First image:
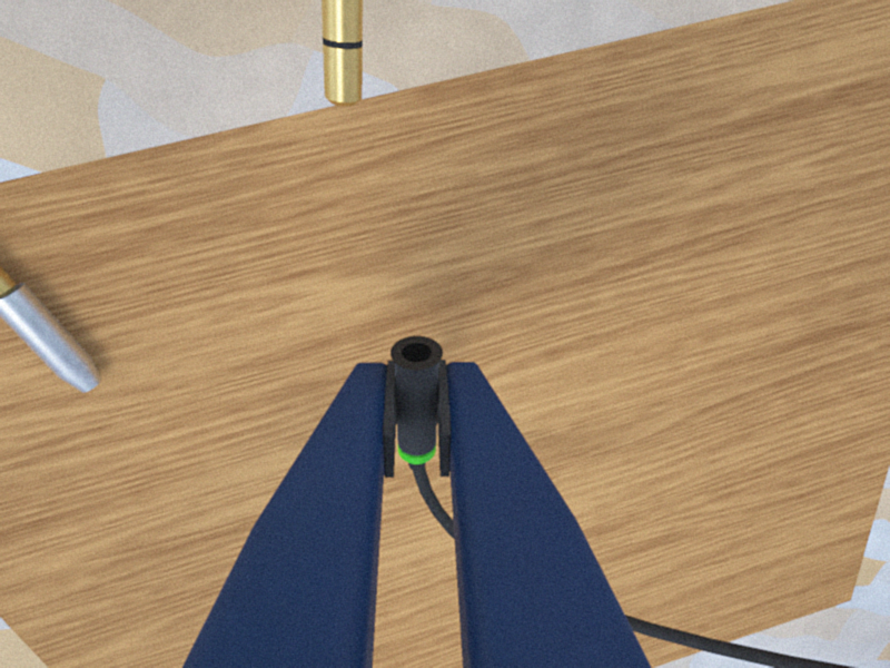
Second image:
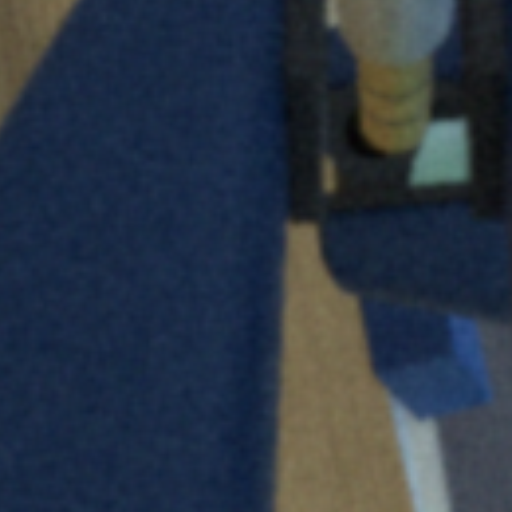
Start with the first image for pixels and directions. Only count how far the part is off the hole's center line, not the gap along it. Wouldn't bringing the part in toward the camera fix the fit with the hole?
No

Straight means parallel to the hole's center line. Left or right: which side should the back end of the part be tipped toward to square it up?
Left

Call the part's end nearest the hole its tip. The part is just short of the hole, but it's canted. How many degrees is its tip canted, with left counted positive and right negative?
+4°

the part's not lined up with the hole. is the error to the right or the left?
to the left

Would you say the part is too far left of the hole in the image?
Yes

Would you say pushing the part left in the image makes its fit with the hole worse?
Yes
